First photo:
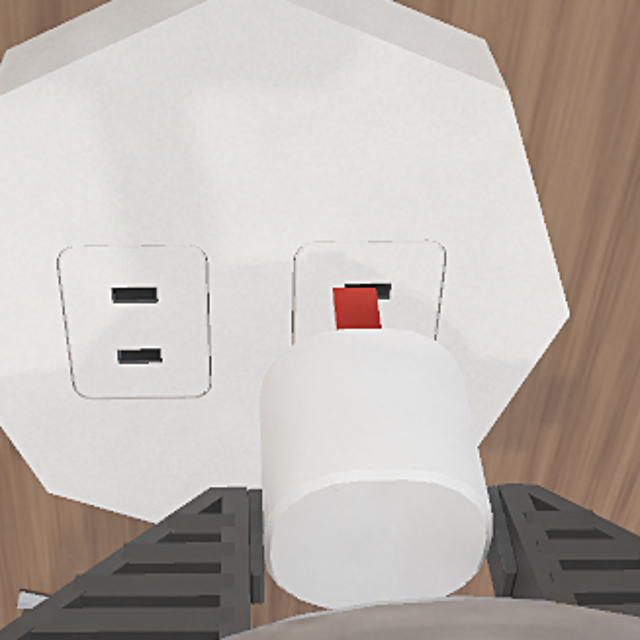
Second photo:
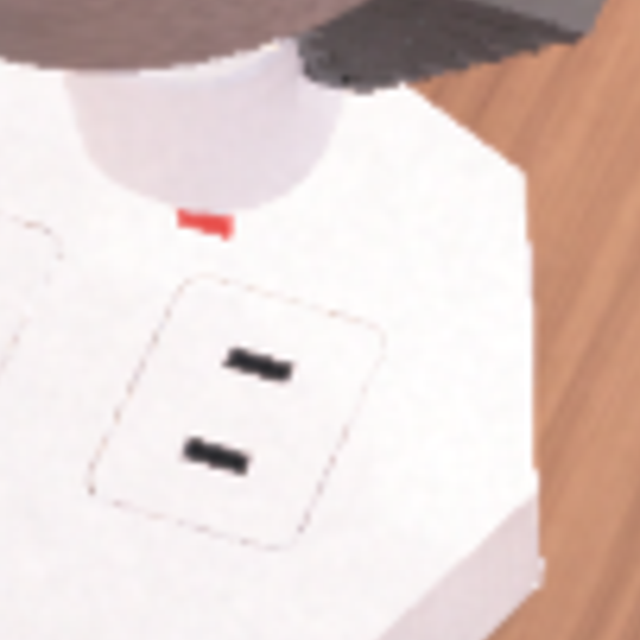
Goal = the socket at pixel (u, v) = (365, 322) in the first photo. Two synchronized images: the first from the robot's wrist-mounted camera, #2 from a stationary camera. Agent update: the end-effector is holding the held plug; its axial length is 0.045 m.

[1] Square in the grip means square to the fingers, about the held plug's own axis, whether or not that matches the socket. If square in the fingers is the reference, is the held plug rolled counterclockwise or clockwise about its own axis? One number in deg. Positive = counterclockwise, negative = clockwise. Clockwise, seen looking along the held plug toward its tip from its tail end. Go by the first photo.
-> 0
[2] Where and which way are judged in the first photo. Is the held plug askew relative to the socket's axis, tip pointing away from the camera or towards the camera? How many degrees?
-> Towards, 5 degrees
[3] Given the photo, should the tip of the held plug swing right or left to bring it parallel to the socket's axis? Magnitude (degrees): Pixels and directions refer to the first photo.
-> Left, 1 degree
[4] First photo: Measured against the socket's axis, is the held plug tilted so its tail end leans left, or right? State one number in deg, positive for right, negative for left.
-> -1
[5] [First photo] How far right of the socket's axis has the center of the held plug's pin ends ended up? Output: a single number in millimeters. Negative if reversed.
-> -2.3
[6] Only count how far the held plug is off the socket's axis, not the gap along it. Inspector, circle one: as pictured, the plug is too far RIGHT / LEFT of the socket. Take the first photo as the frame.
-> Left
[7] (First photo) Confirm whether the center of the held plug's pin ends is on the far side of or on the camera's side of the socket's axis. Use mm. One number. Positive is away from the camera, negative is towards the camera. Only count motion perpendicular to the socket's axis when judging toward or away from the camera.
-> -15.5
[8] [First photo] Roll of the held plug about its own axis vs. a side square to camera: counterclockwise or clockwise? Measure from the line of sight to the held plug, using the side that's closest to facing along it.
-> Clockwise
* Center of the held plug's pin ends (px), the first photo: [351, 324]
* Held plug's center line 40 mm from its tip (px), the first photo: [373, 519]
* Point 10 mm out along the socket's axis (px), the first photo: [370, 355]
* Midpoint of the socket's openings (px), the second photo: [237, 410]
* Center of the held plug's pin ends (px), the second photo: [229, 182]
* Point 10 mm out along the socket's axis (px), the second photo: [230, 364]
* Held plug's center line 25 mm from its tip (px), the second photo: [203, 70]
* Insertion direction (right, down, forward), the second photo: [-0.07, 0.58, 0.81]
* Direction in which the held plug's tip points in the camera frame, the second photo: [-0.05, 0.51, 0.86]
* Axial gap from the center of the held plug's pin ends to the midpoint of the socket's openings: 23.3 mm
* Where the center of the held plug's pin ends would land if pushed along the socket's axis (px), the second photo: [246, 294]
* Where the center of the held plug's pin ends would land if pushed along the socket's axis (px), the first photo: [340, 248]
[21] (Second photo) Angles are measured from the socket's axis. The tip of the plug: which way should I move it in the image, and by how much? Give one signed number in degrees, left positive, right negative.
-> 2°
